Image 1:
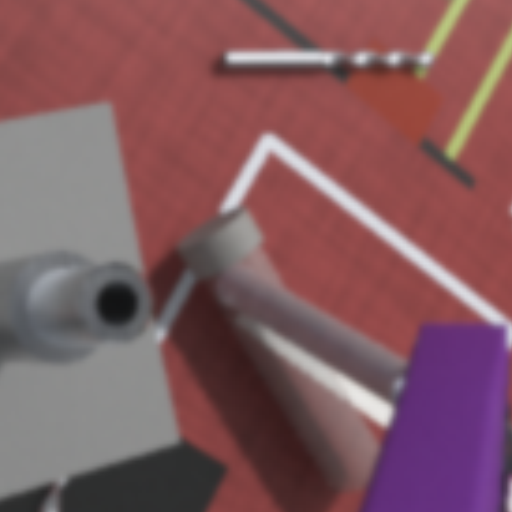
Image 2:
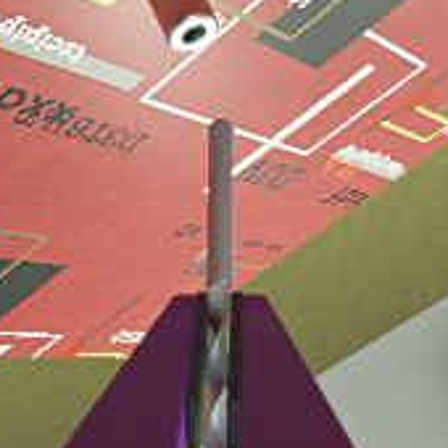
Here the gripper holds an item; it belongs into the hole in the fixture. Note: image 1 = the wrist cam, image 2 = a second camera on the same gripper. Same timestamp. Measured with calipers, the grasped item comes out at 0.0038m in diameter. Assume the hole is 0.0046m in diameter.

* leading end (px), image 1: (231, 281)
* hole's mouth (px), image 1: (117, 303)
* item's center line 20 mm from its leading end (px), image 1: (364, 362)
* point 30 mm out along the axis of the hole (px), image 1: (261, 294)
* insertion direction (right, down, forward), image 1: [-0.65, -0.04, 0.76]
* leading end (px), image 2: (221, 123)
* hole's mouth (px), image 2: (194, 34)
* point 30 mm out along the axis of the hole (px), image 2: (274, 202)
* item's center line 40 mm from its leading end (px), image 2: (218, 380)
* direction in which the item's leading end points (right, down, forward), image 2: [0.00, -0.94, 0.35]
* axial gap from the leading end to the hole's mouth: 11.9 mm
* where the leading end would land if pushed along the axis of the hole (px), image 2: (191, 61)
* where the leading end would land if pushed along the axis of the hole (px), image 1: (177, 286)
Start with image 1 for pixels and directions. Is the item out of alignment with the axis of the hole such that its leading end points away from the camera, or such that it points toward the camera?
toward
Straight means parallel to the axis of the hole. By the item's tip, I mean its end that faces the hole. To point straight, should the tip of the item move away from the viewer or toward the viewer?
away
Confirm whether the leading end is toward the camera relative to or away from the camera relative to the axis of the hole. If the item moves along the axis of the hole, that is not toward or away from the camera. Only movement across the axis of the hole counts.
away
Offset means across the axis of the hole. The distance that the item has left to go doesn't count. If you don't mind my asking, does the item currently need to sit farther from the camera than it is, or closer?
closer
